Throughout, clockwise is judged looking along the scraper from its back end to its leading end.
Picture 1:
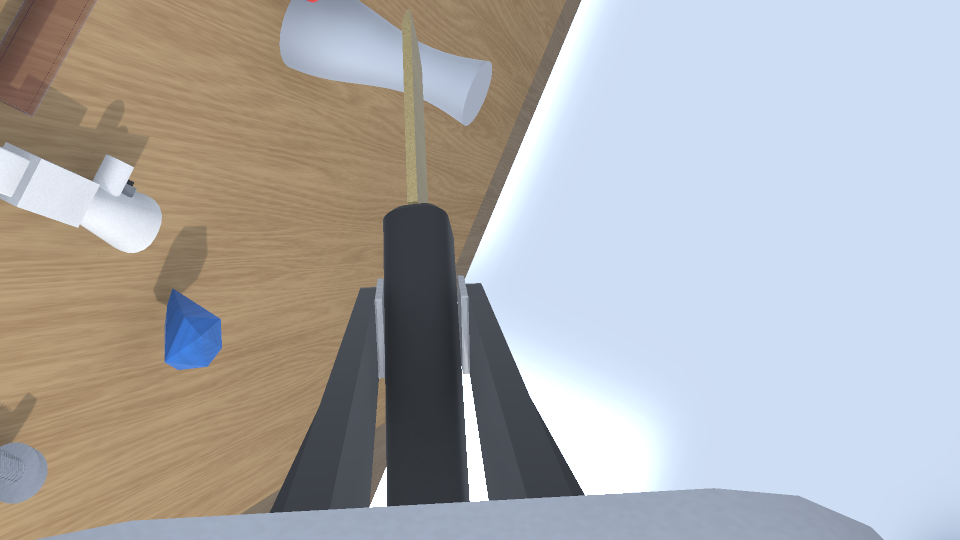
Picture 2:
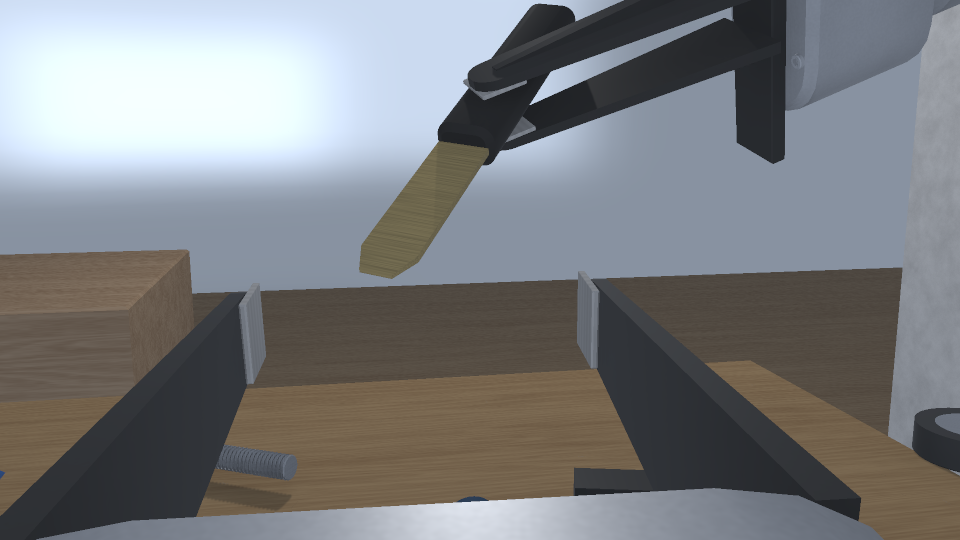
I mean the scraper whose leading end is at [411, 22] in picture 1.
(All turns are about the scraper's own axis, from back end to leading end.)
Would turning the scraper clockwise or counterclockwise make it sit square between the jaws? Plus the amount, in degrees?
9° clockwise
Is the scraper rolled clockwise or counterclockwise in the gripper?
Counterclockwise
